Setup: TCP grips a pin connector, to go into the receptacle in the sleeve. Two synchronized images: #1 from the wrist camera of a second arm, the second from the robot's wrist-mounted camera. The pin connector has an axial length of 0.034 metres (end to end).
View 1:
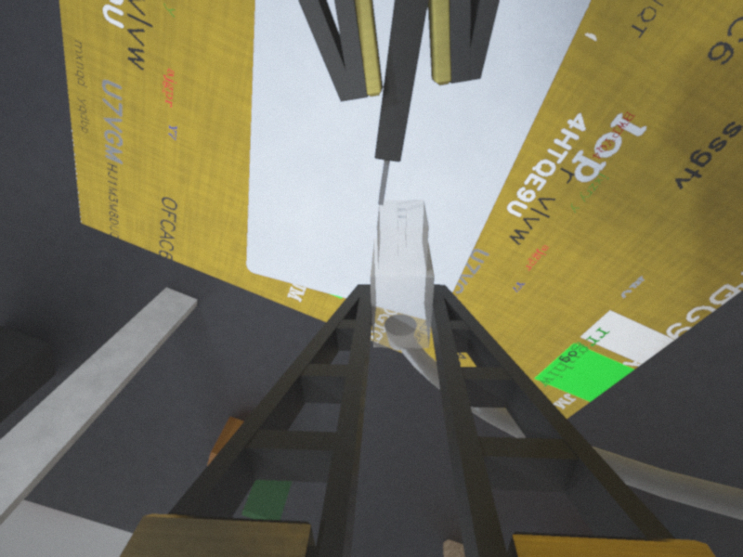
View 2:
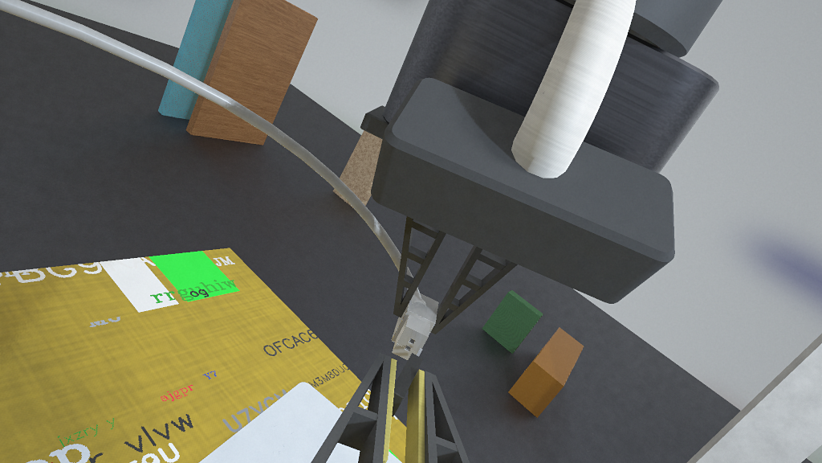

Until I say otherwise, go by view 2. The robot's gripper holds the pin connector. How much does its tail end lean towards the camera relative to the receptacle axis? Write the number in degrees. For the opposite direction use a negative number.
3.4

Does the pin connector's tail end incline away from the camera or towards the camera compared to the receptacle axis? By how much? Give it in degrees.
towards, 3.4 degrees

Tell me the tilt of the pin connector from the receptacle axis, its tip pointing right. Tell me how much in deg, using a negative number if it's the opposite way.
8.7

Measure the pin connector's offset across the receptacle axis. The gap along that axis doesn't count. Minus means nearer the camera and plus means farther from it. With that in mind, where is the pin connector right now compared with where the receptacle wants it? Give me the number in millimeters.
+1.0 mm

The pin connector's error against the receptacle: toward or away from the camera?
Away
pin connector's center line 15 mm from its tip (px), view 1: (393, 116)

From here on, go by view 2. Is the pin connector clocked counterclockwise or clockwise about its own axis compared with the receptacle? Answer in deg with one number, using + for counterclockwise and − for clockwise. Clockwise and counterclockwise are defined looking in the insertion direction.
0.0

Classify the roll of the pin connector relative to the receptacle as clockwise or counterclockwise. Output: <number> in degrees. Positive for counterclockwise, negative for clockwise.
0.0
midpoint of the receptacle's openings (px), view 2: (409, 345)
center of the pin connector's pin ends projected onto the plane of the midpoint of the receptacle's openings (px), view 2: (419, 349)
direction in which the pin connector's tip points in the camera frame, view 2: [0.26, -0.19, 0.95]
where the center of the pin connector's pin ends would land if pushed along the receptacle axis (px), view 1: (381, 212)
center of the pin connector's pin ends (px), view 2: (418, 353)
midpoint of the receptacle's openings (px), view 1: (402, 212)
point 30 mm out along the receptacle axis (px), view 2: (398, 395)
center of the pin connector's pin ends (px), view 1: (380, 200)
